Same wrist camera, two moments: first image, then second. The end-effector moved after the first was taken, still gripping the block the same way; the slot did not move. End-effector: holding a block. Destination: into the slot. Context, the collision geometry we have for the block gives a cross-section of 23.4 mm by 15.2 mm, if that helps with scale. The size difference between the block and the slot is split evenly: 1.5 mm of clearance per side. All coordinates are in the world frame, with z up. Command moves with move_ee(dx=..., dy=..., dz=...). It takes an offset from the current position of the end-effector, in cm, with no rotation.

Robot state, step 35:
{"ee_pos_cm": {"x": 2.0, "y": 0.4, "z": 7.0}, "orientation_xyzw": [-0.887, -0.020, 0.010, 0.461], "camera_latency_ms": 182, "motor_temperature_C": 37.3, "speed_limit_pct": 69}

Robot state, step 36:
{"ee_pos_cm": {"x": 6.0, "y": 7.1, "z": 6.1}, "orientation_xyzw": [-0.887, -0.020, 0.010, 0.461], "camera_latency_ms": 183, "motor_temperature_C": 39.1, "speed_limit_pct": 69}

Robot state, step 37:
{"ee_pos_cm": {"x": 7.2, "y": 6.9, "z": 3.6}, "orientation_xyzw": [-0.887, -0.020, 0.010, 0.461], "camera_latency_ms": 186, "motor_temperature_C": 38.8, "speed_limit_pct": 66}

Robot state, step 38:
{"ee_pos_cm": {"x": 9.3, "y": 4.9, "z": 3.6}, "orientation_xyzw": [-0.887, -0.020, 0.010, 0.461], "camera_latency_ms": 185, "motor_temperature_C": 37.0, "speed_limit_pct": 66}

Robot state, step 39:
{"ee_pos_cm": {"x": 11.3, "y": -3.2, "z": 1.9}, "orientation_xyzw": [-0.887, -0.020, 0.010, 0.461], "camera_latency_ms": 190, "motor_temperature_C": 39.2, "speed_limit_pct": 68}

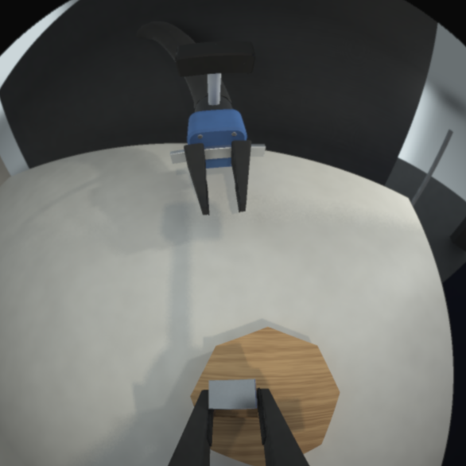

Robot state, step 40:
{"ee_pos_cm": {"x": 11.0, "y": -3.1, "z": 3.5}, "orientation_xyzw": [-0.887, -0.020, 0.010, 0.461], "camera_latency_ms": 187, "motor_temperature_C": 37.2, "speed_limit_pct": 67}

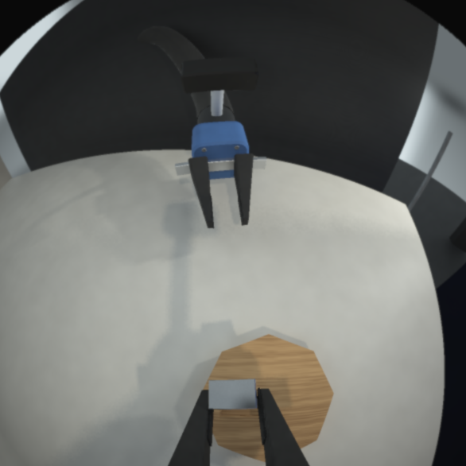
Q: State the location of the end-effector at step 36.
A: {"x": 6.0, "y": 7.1, "z": 6.1}
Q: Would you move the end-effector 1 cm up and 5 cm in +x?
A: move_ee(dx=5.0, dy=0.0, dz=1.0)
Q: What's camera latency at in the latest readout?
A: 187 ms
